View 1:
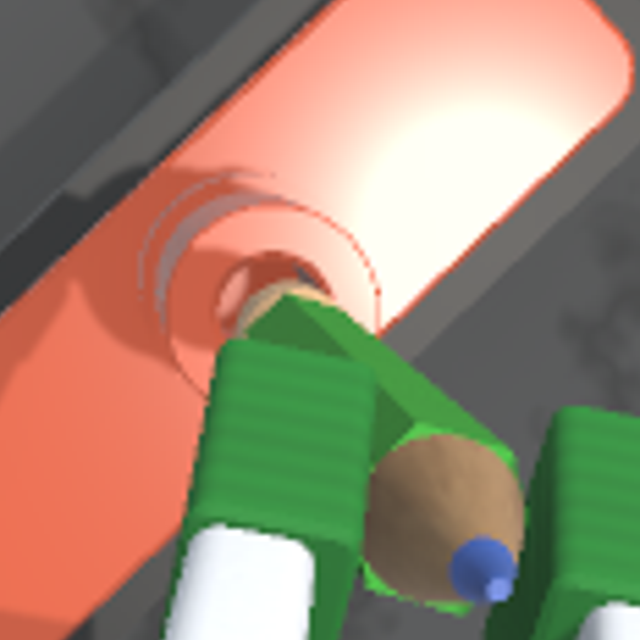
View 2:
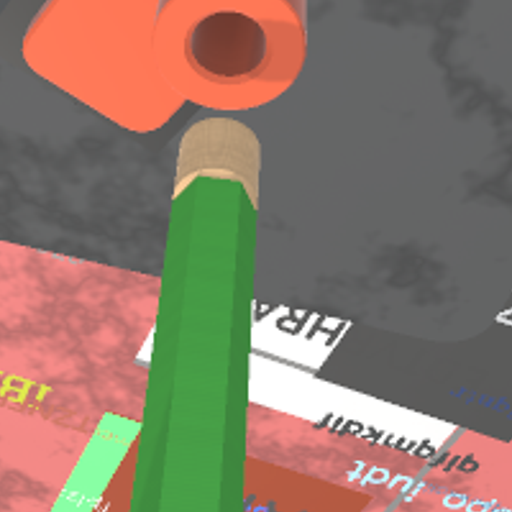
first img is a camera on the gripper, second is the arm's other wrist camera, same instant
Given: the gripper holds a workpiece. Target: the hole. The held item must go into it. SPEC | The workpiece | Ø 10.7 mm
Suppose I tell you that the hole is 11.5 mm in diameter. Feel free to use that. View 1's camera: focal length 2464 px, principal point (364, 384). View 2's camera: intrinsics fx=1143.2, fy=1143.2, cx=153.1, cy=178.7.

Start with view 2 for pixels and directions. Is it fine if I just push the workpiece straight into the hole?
Yes. It's lined up and straight, so push it straight in.

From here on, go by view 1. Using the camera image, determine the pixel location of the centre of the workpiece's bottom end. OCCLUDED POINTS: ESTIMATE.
(288, 335)

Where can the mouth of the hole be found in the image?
(273, 314)

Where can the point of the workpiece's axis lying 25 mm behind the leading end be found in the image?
(310, 362)

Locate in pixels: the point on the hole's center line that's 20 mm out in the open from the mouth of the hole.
(287, 330)

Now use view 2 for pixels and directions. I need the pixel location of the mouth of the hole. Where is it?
(228, 47)

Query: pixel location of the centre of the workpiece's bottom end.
(220, 145)

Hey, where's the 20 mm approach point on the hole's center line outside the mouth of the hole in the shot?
(220, 125)

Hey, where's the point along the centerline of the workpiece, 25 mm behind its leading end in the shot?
(208, 274)

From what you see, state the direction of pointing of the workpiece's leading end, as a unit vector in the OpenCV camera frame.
[0.10, -0.62, 0.78]

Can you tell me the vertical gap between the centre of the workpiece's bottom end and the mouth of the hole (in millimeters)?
25

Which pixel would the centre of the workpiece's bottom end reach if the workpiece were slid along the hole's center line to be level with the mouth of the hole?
(229, 47)

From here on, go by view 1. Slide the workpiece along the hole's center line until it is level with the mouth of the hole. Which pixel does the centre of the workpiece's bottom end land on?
(271, 314)

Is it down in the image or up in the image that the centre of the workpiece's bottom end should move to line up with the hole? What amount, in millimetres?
0 mm
